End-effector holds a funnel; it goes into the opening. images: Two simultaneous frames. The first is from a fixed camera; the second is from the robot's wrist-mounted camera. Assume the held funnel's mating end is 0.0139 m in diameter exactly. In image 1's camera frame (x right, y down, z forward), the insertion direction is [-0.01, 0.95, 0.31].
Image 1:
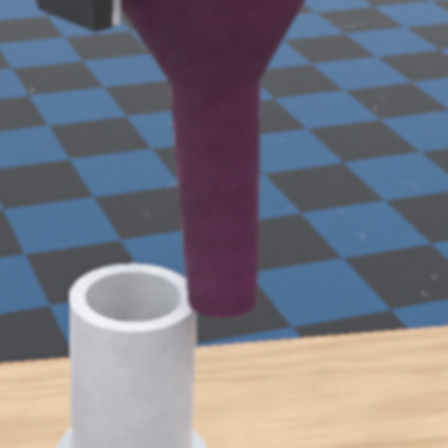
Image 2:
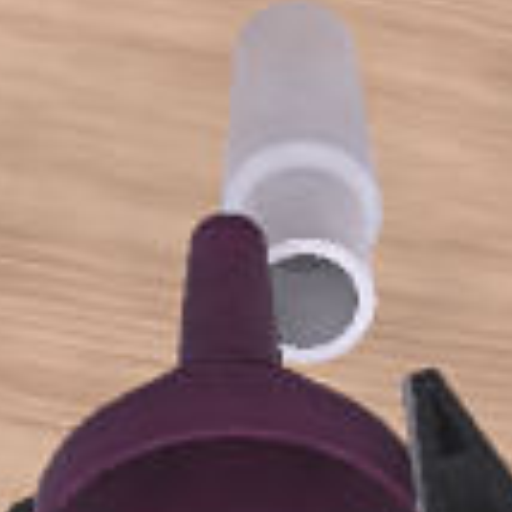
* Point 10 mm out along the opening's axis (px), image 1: (133, 241)
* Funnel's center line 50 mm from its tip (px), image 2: (231, 461)
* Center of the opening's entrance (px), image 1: (133, 296)
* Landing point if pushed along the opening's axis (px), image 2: (228, 238)
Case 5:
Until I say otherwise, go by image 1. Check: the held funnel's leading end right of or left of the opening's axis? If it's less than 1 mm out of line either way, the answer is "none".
Right
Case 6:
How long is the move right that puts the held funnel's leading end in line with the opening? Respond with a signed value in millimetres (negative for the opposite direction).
-14.4
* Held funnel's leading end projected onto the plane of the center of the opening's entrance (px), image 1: (222, 316)
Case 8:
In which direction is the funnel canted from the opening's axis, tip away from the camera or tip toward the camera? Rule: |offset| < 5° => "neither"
neither
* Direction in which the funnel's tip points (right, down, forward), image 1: [0.05, 0.97, 0.25]
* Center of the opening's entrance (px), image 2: (305, 302)
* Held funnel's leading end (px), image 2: (227, 246)
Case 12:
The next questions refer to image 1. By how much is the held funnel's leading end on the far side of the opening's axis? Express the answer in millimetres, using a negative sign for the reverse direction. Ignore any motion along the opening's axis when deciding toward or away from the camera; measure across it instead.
-5.2
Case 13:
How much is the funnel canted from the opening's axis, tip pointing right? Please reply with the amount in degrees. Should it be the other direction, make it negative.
3.5
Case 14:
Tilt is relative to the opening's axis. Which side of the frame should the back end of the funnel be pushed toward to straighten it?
Right
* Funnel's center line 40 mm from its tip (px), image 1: (214, 59)
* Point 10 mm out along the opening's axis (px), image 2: (306, 334)
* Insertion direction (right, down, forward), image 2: [0.00, -0.39, 0.92]
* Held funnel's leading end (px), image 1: (222, 300)
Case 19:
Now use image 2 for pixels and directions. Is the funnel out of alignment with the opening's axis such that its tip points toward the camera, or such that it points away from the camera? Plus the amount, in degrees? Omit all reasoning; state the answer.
Toward, 4.4°
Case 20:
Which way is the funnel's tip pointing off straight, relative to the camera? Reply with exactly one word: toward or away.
toward
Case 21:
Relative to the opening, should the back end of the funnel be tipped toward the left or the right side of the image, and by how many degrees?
Toward the left side, 2.0 degrees
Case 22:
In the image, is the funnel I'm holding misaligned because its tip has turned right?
No
